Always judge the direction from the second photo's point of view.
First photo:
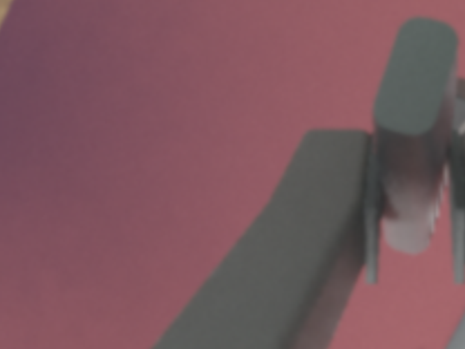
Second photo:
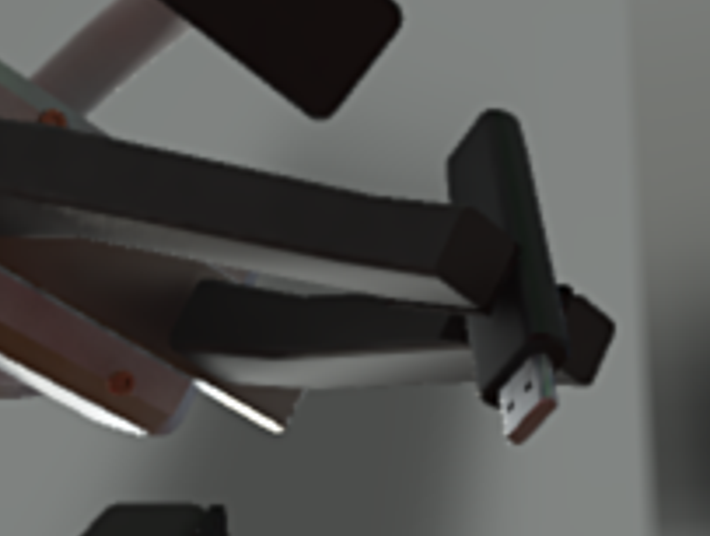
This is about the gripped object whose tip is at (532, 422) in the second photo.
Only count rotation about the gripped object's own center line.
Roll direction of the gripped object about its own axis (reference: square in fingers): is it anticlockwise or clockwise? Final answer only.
Anticlockwise

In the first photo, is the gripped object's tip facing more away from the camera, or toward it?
Away
